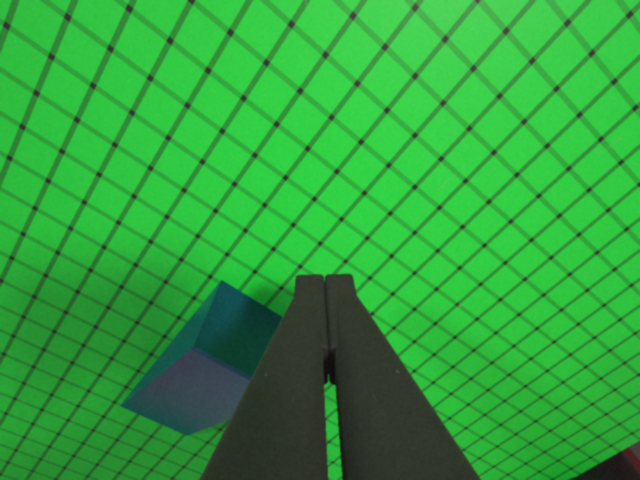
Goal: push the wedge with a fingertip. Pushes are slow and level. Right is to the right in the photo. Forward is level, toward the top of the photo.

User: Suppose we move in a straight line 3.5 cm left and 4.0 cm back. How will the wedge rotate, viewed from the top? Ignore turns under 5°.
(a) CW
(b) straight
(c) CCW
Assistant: b

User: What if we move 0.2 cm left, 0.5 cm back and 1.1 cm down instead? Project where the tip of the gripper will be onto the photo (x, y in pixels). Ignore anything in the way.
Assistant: (316, 285)

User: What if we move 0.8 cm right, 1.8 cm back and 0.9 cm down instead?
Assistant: (344, 317)

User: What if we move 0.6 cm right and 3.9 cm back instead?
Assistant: (339, 376)

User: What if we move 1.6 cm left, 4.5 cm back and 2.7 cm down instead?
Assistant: (286, 339)
